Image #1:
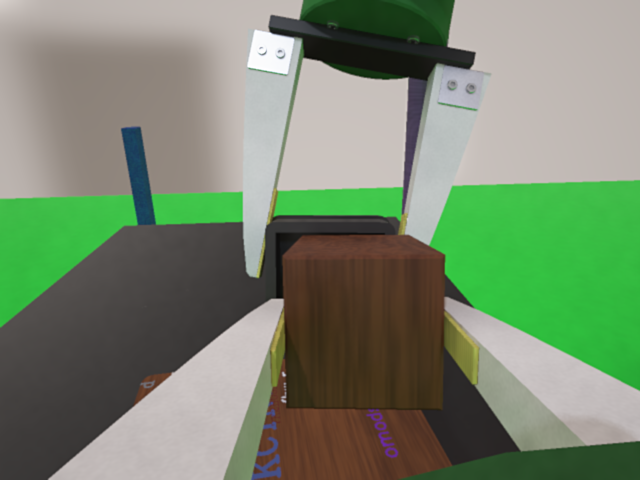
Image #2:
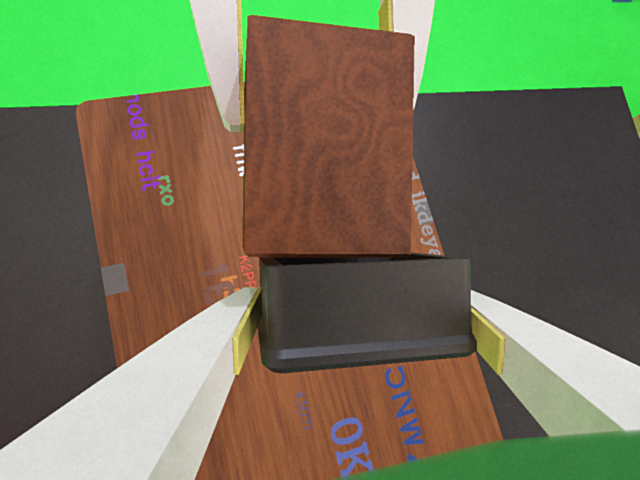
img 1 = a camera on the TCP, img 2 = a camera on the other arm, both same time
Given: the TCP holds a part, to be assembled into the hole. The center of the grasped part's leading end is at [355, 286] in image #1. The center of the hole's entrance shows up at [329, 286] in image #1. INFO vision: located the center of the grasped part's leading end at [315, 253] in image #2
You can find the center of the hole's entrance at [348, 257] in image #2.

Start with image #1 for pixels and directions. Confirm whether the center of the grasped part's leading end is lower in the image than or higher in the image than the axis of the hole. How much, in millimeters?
0.1 mm higher
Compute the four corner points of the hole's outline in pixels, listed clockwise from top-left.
[275, 232], [384, 232], [382, 338], [276, 337]
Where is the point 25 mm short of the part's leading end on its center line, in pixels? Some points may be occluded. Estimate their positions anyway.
[358, 303]
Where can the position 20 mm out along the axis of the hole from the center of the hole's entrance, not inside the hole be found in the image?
[330, 299]
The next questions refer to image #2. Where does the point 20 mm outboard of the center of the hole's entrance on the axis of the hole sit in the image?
[346, 189]
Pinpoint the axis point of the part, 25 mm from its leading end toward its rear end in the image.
[316, 166]
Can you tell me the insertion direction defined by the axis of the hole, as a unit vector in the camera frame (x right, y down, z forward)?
[0.03, 1.00, 0.01]
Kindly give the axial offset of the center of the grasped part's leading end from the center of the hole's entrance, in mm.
1.6
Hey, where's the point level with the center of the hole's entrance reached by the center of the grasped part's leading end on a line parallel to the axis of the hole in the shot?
[315, 258]
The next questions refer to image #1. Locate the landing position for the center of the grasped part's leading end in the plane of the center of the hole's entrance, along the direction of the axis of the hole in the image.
[355, 285]
